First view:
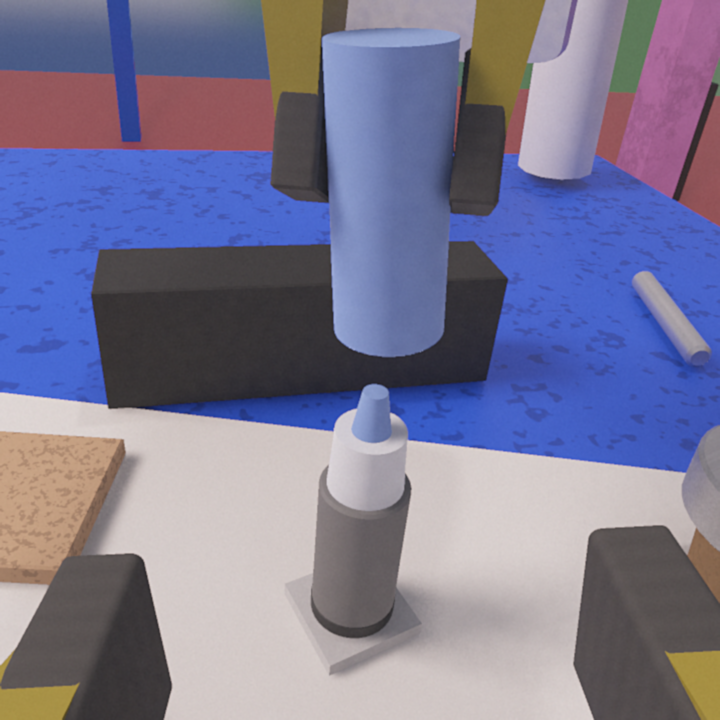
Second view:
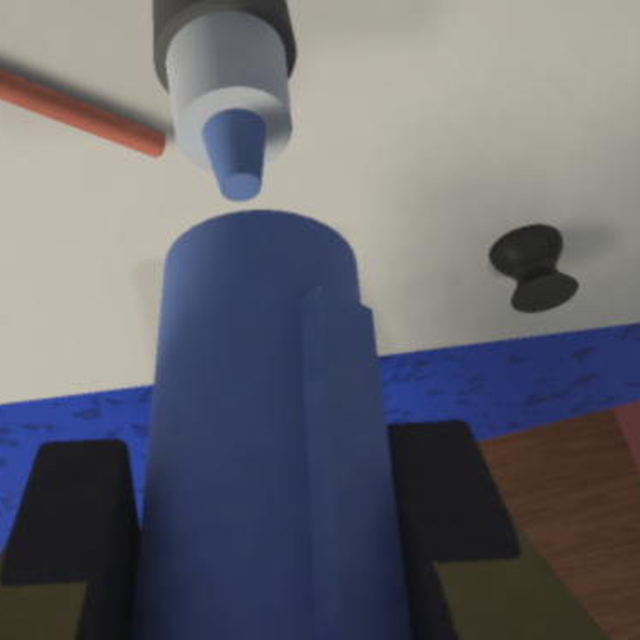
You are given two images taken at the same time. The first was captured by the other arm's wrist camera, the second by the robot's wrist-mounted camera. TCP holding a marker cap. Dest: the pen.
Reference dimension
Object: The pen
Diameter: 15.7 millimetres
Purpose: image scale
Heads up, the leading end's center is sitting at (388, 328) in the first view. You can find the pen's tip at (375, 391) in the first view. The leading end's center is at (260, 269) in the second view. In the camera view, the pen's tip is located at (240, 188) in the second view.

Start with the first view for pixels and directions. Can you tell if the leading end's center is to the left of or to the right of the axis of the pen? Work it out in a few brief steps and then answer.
Leading end at (388, 328), pen at (375, 391)
Gap along the axis ≈ 12.9 mm
Pushed straight on, it lands at (381, 387)
Its miss has a component of 5.5 px right
Scale that way ≈ 5.37 px/mm
Offset = 5.5 / 5.37 = 1.0 mm
Answer: Right
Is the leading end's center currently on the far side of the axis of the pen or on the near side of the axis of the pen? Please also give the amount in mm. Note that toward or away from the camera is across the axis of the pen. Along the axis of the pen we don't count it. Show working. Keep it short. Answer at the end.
The first view: leading end at (388, 328), pen at (375, 391)
The second view: leading end at (260, 269), pen at (240, 188)
Let g be the gap along the axis, d the offset away from the first view's camera, and s the offset to the right in the first view
s ≈ 1.0 mm
In the first view it looks 11.4 mm out along the axis: 0.82 g + 0.58 d = 11.4
In the second view it looks 8.4 mm out along the axis: 0.73 g - 0.68 d - 0.01 s = 8.4
Solving: g = 12.9 mm, d = 1.5 mm
Answer: 1.5 mm to the far side
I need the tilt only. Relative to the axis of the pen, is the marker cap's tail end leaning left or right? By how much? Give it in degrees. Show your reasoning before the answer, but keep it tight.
Leading end at (388, 328)
30 mm back along its center line: (390, 158)
If it were straight, that would be at (408, 159)
The difference has a component of 18.6 px left
At about 6.52 px/mm, that's 18.6 / 6.52 = 2.9 mm
Its tail end leans asin(2.9 / 30) = 6° that way, so its leading end points right
Answer: 6° left
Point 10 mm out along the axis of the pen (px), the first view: (380, 346)
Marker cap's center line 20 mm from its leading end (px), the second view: (262, 462)
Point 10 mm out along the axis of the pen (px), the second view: (249, 257)
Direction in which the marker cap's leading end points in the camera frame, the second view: [0.00, -0.78, 0.63]
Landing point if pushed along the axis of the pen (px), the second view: (248, 177)
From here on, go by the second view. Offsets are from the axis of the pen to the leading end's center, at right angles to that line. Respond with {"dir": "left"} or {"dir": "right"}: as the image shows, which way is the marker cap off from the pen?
{"dir": "right"}
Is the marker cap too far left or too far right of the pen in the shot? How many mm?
Right, 1.0 mm
